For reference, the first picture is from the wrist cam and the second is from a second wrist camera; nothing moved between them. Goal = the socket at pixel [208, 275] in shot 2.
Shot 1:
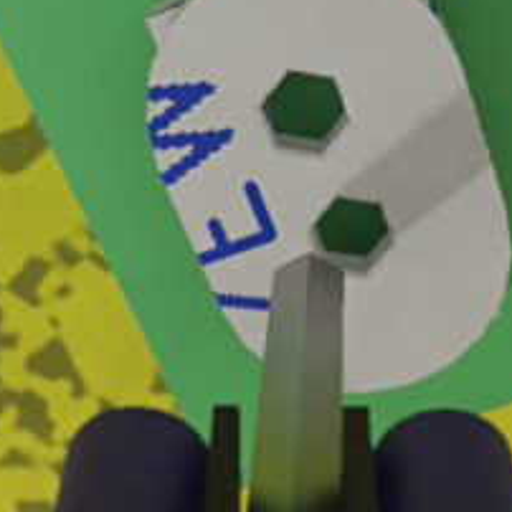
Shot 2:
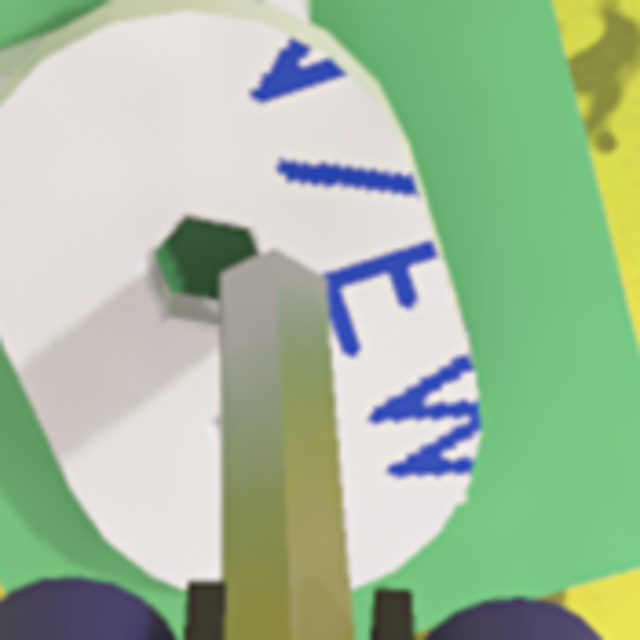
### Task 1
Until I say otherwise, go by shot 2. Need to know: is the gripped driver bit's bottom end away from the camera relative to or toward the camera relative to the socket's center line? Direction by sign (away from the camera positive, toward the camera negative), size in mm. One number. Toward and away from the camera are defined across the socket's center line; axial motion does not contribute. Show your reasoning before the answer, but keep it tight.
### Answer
Shot 2: tip at (272, 299), socket at (208, 275)
Shot 1: tip at (308, 288), socket at (352, 237)
Let g be the gap along the axis, d the offset away from shot 2's camera, and s the offset to the right in shot 2
s ≈ 3.9 mm
In shot 2 it looks 1.1 mm out along the axis: 0.43 g + 0.9 d - 0.03 s = 1.1
In shot 1 it looks 4.2 mm out along the axis: 0.39 g - 0.92 d - 0.04 s = 4.2
Solving: g = 6.8 mm, d = -1.9 mm
So: -1.9
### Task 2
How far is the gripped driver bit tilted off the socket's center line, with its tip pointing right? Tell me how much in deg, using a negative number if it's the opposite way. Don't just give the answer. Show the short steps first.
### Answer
Tip at (272, 299)
30 mm back along its center line: (284, 604)
If it were straight, that would be at (274, 584)
The difference has a component of 10.4 px right
At about 20.66 px/mm, that's 10.4 / 20.66 = 0.5 mm
Its rear end leans asin(0.5 / 30) = 1° that way, so its tip points left
So: -1
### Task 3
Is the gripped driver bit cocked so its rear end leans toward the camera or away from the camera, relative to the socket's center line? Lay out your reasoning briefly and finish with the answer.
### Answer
Tip at (272, 299)
30 mm back along its center line: (284, 604)
If it were straight, that would be at (274, 584)
The difference has a component of 20.0 px away from the camera
At about 17.3 px/mm, that's 20.0 / 17.3 = 1.2 mm
Its rear end leans asin(1.2 / 30) = 2° that way, so its tip points toward the camera
So: Away
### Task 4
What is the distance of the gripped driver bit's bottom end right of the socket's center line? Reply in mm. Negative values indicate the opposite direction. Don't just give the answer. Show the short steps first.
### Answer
Tip at (272, 299), socket at (208, 275)
Gap along the axis ≈ 6.7 mm
Pushed straight in, it lands at (271, 249)
Its miss has a component of 63.2 px right
Scale that way ≈ 16.31 px/mm
Offset = 63.2 / 16.31 = 3.9 mm
So: 3.9
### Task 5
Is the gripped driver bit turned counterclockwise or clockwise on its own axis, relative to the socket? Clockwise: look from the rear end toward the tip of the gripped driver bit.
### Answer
Clockwise
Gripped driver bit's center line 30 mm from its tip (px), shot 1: (298, 455)
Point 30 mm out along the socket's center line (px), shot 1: (358, 400)
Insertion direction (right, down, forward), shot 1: [-0.01, -0.61, 0.79]
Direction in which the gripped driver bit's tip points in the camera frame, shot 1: [0.01, -0.58, 0.82]
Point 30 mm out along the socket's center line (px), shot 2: (197, 539)
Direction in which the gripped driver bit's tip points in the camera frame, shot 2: [-0.05, -0.69, 0.72]
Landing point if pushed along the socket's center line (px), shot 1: (309, 256)
